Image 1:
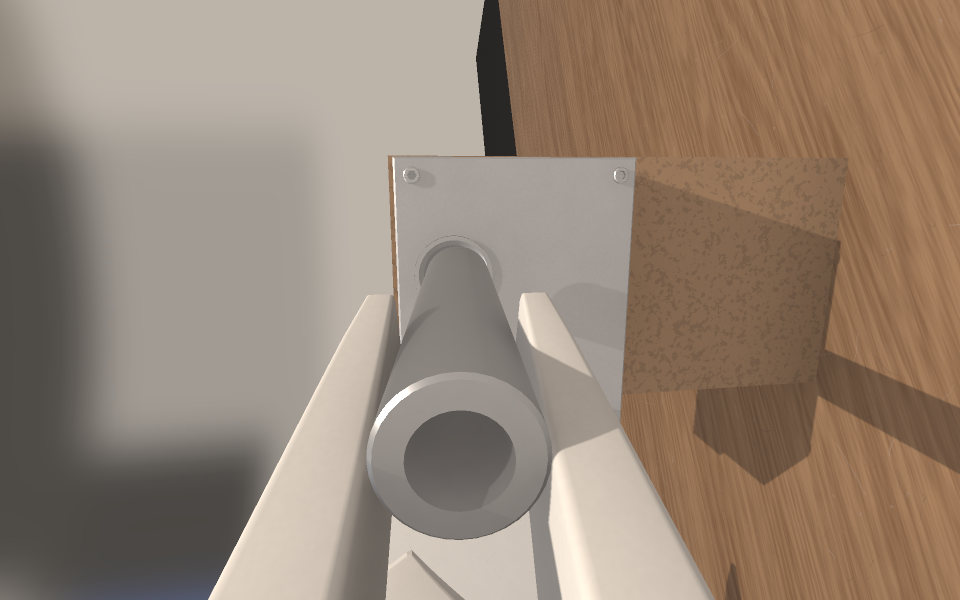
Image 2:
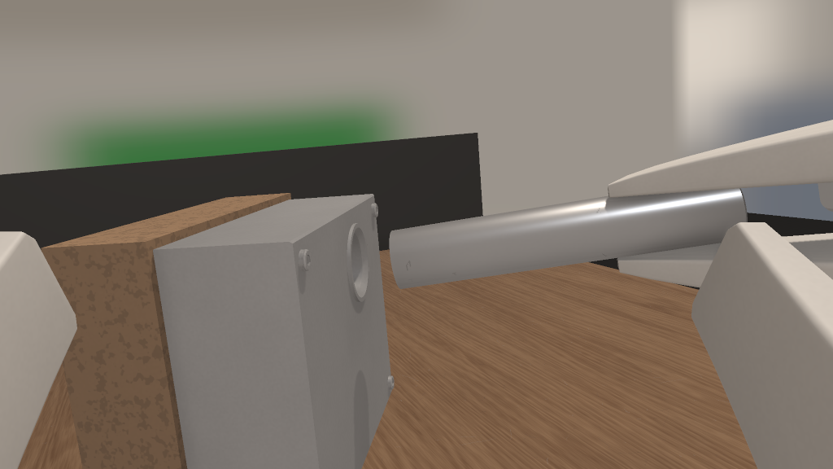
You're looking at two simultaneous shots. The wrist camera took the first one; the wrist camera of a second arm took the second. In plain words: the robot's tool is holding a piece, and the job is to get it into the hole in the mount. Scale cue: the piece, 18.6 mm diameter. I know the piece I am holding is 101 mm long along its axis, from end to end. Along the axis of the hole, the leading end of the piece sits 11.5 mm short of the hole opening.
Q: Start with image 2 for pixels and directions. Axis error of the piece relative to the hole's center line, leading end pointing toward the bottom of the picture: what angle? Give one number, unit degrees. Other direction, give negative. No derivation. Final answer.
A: 5.5
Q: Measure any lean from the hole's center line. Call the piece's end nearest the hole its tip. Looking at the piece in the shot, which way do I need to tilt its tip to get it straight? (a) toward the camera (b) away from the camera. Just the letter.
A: a
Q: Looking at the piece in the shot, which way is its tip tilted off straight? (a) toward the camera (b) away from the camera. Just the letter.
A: b
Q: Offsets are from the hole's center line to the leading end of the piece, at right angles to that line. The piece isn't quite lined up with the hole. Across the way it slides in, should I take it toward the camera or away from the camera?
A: toward
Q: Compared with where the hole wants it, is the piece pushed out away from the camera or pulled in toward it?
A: Pushed out
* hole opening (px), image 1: [453, 275]
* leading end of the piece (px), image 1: [457, 277]
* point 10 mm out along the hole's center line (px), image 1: [457, 280]
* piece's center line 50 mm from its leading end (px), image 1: [458, 324]
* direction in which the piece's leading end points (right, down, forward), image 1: [-0.05, -0.22, 0.97]
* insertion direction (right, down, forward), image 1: [-0.15, -0.21, 0.97]
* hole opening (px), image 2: [360, 262]
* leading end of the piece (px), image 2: [396, 259]
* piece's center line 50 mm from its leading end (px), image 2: [557, 235]
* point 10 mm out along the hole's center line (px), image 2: [391, 260]
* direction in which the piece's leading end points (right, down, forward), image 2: [-0.97, 0.15, 0.16]
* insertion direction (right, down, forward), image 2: [-0.99, 0.06, 0.14]
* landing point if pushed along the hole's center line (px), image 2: [361, 261]
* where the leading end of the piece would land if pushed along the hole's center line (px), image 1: [453, 271]
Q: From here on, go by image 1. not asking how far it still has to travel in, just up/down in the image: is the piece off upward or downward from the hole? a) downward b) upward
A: b
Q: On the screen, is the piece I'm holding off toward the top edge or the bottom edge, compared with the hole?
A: top
